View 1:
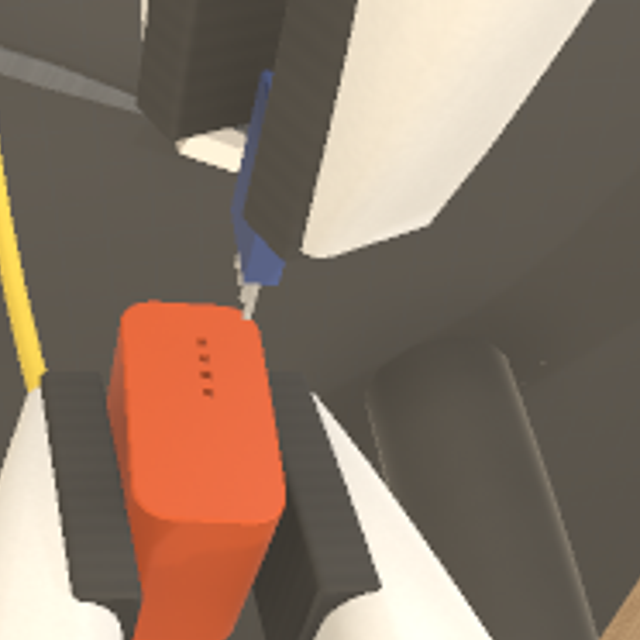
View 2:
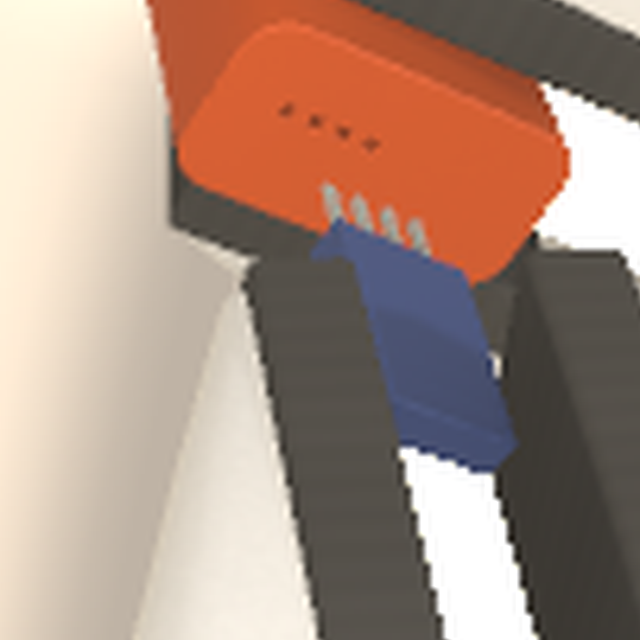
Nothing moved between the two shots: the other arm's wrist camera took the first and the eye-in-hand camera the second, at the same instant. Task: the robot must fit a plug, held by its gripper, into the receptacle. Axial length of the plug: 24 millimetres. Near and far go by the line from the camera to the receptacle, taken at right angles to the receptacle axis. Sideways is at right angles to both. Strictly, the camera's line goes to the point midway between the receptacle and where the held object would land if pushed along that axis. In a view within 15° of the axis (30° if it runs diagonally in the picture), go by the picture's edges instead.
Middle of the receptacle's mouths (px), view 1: (205, 366)
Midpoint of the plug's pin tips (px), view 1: (242, 291)
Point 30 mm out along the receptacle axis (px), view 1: (257, 148)
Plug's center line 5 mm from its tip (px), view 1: (251, 256)
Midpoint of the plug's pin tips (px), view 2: (371, 206)
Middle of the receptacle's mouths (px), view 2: (330, 129)
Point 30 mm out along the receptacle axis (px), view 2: (403, 399)
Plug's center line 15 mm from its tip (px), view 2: (411, 346)
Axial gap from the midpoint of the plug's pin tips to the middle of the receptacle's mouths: 11.6 mm
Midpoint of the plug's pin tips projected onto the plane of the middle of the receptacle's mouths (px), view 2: (343, 110)
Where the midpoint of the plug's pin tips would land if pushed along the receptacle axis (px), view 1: (221, 367)
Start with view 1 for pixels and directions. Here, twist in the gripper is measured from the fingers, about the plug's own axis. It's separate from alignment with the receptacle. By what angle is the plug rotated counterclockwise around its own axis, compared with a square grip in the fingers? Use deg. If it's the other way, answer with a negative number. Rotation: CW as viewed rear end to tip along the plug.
-28.0
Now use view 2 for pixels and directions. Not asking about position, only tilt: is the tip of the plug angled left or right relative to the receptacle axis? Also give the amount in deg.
0.2° left
